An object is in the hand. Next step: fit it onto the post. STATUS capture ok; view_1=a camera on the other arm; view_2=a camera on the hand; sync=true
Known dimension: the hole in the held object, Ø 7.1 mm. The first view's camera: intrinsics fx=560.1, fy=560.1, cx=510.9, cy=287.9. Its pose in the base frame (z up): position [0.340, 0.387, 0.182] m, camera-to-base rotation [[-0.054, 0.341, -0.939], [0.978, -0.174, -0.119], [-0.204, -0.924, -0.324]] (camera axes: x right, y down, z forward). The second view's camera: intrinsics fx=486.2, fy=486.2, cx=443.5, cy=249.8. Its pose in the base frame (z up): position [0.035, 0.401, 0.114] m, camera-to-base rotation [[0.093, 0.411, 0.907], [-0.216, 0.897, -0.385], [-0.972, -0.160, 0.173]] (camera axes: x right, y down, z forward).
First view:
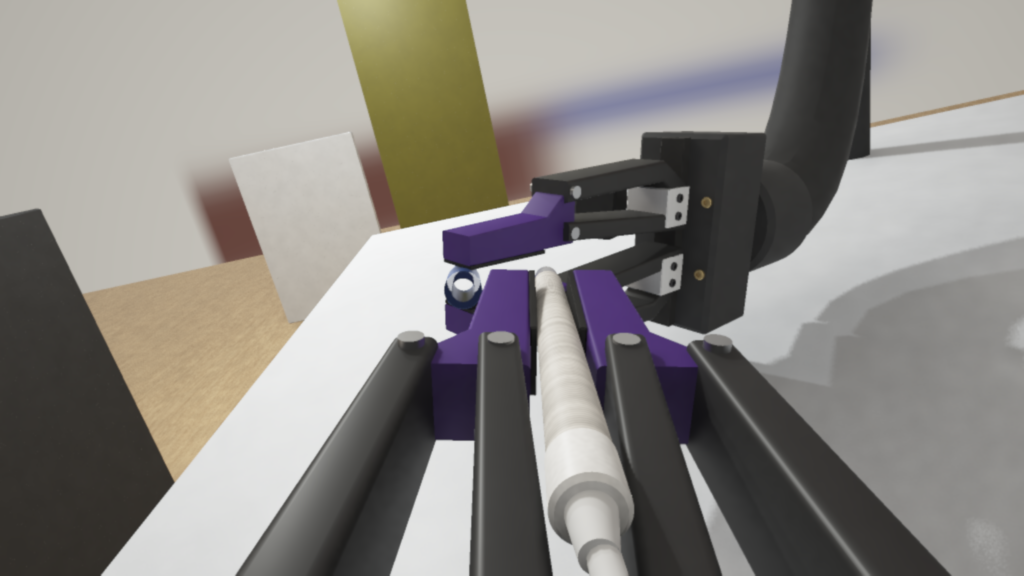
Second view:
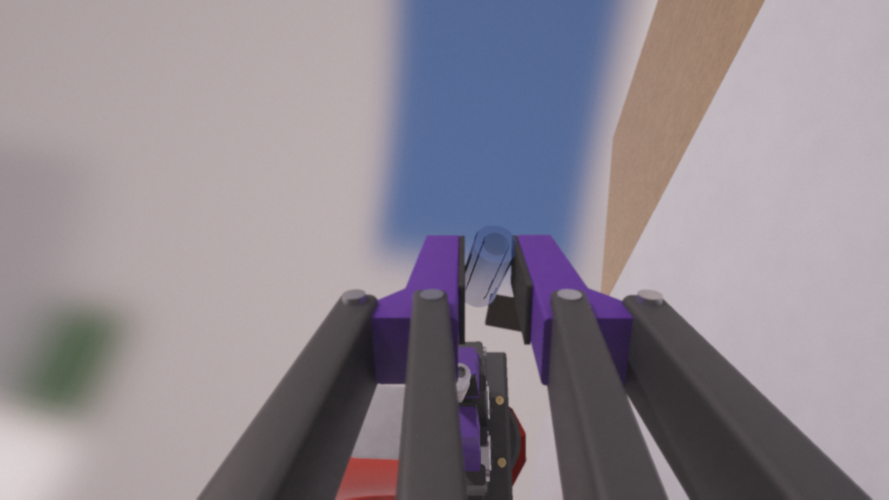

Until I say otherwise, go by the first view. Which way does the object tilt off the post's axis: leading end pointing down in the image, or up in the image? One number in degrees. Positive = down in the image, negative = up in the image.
-5

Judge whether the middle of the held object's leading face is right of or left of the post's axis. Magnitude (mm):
left, 25.3 mm

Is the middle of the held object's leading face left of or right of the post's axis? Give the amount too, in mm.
left, 25.3 mm

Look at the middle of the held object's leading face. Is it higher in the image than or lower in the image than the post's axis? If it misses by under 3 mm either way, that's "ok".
lower

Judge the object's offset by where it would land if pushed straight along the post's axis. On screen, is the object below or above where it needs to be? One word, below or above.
below

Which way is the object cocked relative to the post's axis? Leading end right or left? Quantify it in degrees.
right, 6 degrees

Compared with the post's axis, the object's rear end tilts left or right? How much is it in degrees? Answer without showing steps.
left, 6 degrees

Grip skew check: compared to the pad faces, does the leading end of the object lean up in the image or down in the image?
up
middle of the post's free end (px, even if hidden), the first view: (545, 275)
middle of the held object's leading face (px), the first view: (463, 290)
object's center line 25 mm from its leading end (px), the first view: (463, 281)
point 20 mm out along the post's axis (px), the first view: (543, 263)
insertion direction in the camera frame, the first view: [-0.02, 0.22, -0.98]
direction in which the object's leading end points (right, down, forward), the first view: [0.08, 0.13, -0.99]
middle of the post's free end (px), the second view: (460, 372)
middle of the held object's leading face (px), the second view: (476, 290)
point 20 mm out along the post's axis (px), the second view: (465, 355)
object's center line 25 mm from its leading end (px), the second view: (494, 248)
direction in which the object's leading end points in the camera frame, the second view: [-0.13, 0.52, 0.84]
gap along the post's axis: 0.9 mm
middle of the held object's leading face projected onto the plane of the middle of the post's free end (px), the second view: (476, 291)
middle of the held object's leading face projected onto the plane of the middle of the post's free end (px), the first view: (462, 291)
